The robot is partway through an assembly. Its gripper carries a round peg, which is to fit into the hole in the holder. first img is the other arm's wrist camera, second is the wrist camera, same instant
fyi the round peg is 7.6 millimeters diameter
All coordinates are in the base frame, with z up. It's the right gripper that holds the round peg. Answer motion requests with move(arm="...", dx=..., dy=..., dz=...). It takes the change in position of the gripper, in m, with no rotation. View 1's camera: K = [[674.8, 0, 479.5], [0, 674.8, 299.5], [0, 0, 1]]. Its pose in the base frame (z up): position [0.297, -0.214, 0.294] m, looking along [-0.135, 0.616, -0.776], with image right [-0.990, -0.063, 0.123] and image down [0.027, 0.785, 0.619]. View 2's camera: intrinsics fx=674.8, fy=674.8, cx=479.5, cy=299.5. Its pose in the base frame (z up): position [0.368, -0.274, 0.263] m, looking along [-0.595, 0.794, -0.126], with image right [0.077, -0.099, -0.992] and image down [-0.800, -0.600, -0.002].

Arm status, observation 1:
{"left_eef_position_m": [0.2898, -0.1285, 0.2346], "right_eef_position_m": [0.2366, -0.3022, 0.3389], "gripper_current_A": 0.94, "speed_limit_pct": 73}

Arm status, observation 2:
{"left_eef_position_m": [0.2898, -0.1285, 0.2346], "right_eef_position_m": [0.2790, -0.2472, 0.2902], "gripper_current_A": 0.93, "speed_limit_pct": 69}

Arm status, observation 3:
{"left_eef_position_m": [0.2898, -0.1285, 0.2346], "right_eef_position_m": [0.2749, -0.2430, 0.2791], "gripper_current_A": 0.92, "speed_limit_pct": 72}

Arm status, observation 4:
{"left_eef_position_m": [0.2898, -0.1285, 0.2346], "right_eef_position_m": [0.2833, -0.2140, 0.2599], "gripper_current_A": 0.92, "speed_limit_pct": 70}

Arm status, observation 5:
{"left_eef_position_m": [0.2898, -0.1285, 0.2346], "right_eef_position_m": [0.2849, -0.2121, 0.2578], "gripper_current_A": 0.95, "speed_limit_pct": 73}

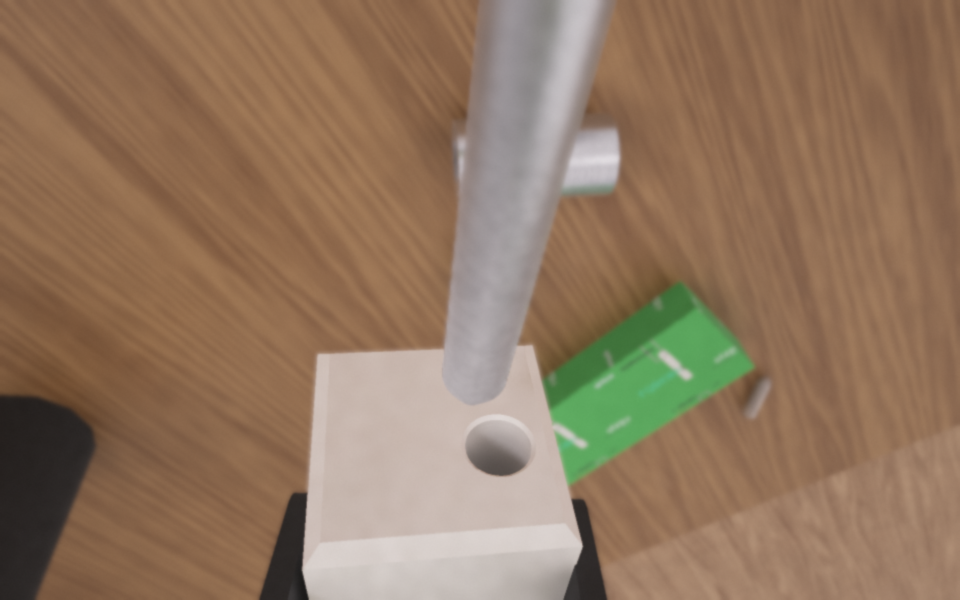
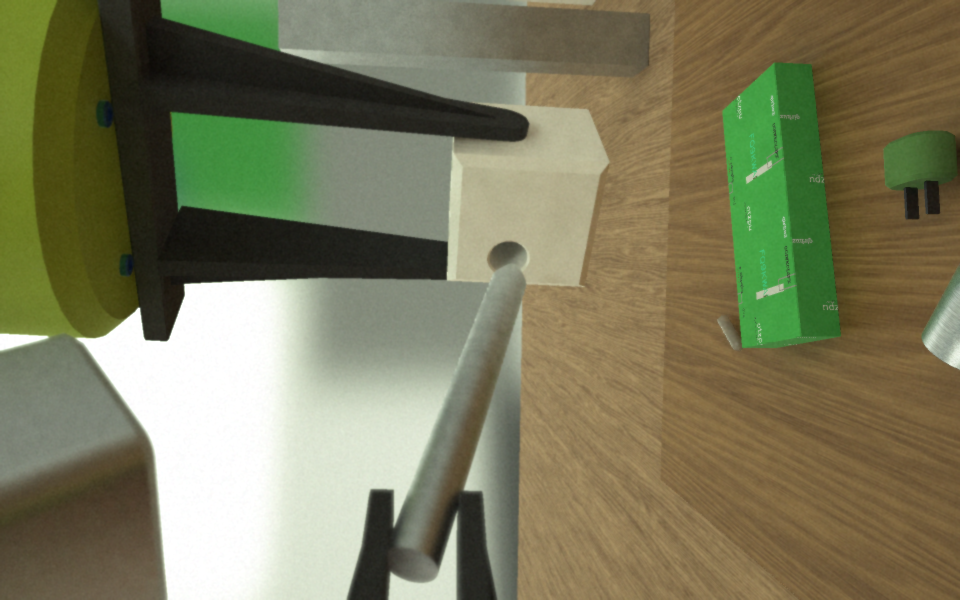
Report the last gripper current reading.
0.95 A
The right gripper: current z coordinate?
0.2578 m
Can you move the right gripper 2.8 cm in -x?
move(arm="right", dx=-0.0280, dy=0.0000, dz=0.0000)
